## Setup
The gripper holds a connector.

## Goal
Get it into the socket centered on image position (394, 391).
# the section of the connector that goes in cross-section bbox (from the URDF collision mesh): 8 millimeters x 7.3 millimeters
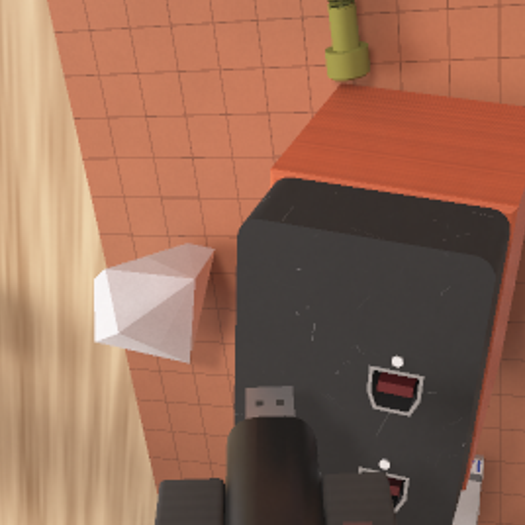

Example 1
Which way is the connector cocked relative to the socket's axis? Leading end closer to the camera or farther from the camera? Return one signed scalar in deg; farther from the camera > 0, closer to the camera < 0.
11

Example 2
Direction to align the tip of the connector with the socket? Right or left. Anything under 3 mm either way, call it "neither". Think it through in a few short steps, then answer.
Leading end at (269, 404), socket at (394, 391)
Gap along the axis ≈ 12.2 mm
Pushed straight in, it lands at (290, 367)
Its miss has a component of 103.7 px left
Scale that way ≈ 5.56 px/mm
Offset = 103.7 / 5.56 = 18.7 mm
So: right

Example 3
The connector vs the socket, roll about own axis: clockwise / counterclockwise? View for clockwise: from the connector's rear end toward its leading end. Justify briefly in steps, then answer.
Across its leading end, its midline runs from (246, 405) to (292, 403)
Matched to the socket, that would run from (246, 403) to (292, 405)
So it's rolled about 5° counterclockwise
So: counterclockwise

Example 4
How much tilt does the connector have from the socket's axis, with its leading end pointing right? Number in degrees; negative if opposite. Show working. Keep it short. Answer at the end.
Leading end at (269, 404)
30 mm back along its center line: (274, 506)
If it were straight, that would be at (208, 512)
The difference has a component of 56.3 px right
At about 6.66 px/mm, that's 56.3 / 6.66 = 8.5 mm
Its rear end leans asin(8.5 / 30) = 16° that way, so its leading end points left
So: -16

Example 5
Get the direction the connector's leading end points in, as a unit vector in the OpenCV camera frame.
[0.01, -0.50, 0.86]
